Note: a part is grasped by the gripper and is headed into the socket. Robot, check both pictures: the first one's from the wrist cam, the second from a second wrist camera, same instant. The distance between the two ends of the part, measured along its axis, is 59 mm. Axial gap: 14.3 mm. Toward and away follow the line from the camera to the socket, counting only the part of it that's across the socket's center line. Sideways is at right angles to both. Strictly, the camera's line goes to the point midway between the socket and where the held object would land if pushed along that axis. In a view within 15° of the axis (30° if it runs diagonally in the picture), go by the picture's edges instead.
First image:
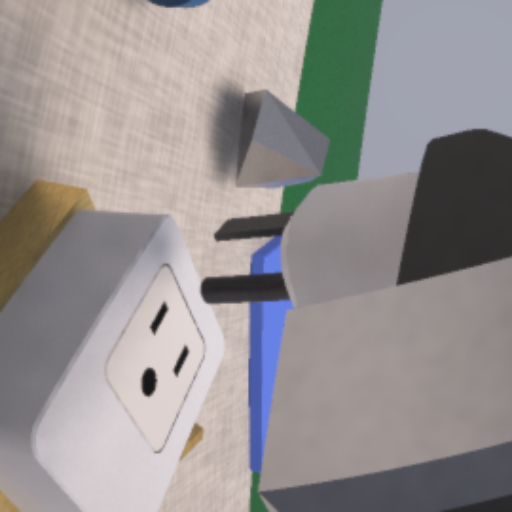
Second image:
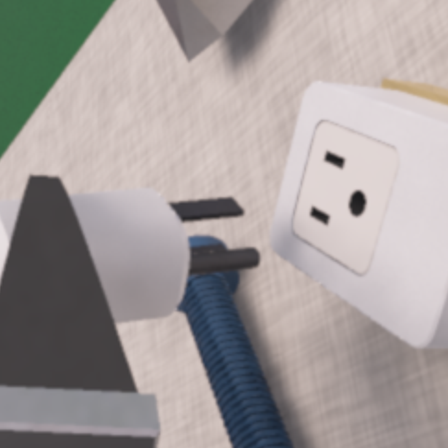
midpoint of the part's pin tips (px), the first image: (220, 274)
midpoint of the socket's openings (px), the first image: (160, 359)
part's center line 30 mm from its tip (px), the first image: (375, 261)
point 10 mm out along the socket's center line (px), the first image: (206, 365)
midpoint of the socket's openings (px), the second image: (340, 195)
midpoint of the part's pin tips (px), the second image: (244, 242)
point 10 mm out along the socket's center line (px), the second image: (300, 192)
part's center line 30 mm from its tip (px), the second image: (117, 256)
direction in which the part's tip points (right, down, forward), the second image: [0.96, -0.10, 0.26]
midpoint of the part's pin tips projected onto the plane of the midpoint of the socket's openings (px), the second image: (298, 245)
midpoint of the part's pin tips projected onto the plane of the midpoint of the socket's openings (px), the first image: (153, 268)
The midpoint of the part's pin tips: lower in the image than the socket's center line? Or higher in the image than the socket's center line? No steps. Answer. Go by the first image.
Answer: higher
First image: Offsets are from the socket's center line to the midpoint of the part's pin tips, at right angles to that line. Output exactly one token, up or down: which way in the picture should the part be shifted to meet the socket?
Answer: down
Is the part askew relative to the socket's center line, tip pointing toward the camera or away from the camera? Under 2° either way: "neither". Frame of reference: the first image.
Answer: away
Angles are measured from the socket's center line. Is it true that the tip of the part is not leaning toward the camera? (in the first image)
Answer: Yes
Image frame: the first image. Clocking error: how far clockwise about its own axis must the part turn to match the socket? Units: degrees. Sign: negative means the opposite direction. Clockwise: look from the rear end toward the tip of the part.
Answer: -13
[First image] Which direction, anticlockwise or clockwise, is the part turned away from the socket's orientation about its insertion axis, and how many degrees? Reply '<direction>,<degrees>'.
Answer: clockwise,13
